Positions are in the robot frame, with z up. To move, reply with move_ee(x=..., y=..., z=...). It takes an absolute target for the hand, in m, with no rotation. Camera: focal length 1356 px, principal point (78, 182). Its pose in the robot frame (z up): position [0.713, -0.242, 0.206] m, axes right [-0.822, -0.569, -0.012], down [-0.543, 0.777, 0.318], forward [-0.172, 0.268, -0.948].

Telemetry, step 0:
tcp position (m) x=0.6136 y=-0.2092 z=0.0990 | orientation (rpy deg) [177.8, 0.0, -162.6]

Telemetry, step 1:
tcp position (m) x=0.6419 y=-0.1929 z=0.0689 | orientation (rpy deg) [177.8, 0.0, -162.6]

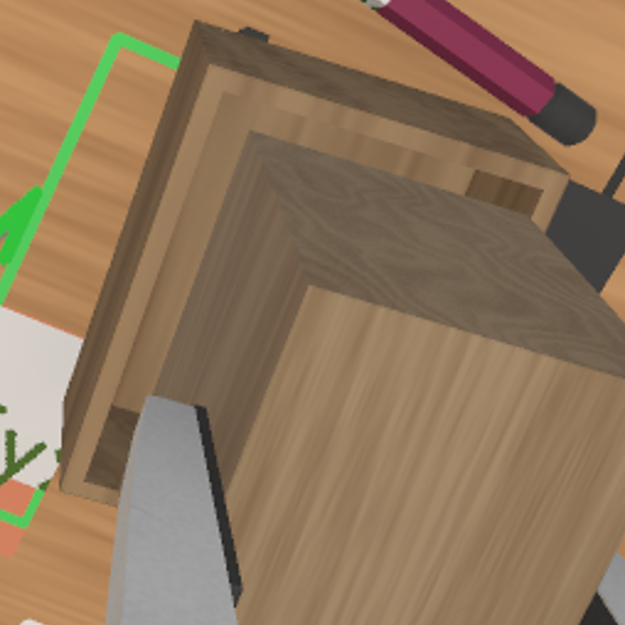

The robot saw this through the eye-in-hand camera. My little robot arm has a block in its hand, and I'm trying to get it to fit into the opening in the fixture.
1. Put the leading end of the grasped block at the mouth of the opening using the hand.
move_ee(x=0.6416, y=-0.1916, z=0.0620)
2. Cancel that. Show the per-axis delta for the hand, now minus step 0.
x=0.0283 y=0.0163 z=-0.0301
